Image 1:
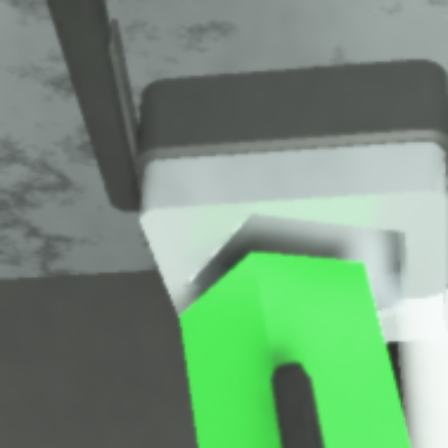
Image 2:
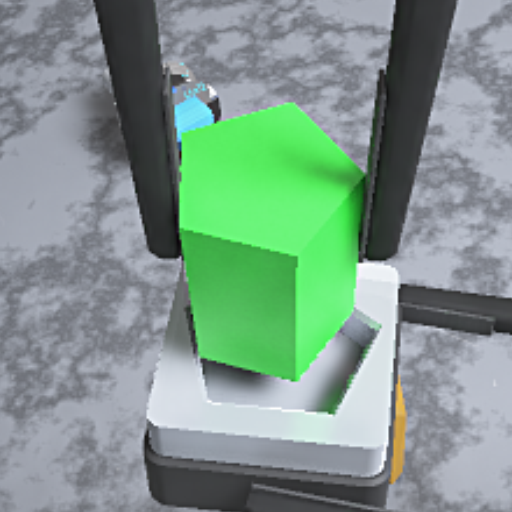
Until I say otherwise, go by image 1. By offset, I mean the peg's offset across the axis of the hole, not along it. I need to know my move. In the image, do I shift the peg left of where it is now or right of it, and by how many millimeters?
Right of it, 4 mm
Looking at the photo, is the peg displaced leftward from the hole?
Yes
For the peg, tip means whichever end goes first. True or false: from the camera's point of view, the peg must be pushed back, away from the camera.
False
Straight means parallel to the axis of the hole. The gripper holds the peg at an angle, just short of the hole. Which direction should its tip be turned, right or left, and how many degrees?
Right, 10.2 degrees
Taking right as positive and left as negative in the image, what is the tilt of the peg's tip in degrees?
-10.2°
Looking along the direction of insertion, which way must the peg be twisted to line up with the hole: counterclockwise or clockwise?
counterclockwise
